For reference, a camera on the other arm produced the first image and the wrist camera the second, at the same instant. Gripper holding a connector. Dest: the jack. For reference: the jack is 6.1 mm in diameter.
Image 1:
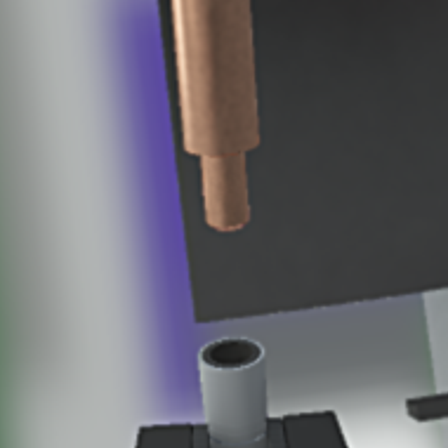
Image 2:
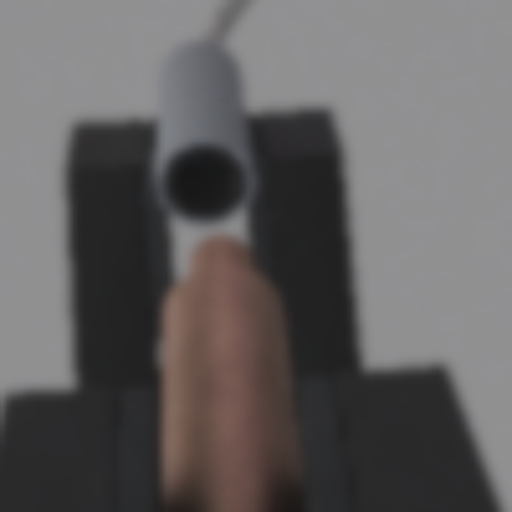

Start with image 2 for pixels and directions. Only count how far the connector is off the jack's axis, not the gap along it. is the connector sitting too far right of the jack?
yes
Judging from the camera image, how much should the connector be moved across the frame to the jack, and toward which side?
1 mm toward the left
